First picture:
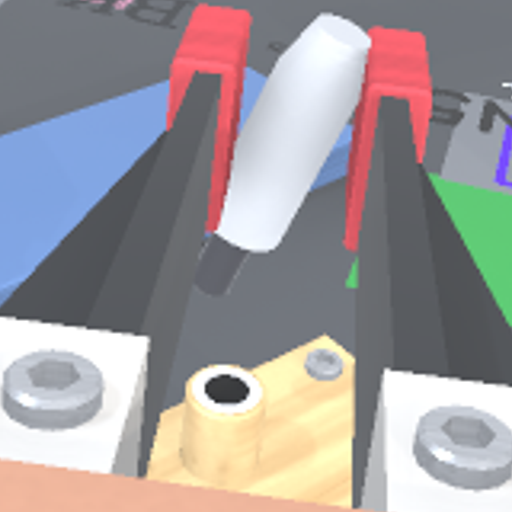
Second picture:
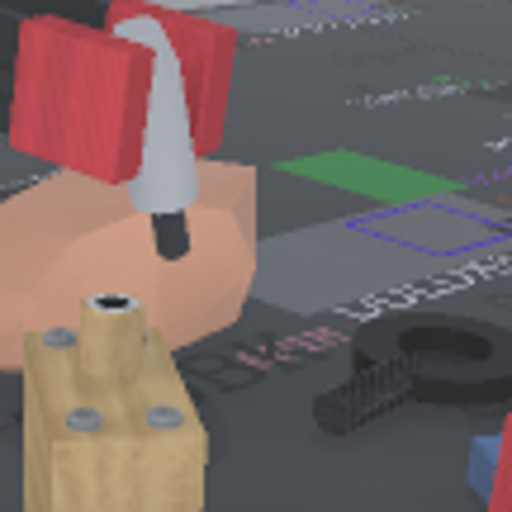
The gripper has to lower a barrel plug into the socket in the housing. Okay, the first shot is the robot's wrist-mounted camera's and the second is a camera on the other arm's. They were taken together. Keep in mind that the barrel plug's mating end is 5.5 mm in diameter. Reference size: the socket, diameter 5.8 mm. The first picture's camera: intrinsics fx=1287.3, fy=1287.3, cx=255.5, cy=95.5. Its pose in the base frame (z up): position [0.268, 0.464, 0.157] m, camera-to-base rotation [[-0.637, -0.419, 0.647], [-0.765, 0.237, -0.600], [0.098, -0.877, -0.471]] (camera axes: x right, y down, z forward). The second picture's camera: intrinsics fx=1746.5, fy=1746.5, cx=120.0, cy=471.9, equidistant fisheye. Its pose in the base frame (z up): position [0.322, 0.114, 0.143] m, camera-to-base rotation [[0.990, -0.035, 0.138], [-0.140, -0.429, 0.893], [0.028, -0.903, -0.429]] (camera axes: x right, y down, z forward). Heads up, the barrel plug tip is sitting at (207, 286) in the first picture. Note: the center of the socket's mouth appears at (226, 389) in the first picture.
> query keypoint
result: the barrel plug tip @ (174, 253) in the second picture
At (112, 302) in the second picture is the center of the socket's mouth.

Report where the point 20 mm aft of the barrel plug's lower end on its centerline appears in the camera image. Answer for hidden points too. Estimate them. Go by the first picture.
(271, 167)
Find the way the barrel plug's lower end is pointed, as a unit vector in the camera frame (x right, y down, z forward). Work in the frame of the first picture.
[-0.41, 0.80, 0.44]
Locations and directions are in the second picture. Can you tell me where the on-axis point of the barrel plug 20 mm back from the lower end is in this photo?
(156, 146)
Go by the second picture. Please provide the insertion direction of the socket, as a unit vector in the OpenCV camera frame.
[-0.03, 0.90, 0.43]
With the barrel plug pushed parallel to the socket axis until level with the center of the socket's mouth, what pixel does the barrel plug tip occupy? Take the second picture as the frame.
(172, 308)
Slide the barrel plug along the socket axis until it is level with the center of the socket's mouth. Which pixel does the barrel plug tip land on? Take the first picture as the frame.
(201, 342)
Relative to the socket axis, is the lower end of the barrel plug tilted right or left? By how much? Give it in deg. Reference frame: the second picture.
right, 10°
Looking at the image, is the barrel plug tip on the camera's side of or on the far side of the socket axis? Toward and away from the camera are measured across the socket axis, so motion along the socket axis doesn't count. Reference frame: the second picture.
camera's side
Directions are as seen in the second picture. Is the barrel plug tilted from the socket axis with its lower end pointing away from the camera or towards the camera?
away
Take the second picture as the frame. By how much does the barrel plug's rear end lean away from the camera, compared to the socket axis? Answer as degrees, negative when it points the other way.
-16
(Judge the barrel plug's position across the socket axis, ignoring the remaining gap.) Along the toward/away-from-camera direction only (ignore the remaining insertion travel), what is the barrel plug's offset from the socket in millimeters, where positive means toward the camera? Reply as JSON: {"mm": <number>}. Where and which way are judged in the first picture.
{"mm": -8.9}
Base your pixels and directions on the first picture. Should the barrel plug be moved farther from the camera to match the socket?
No
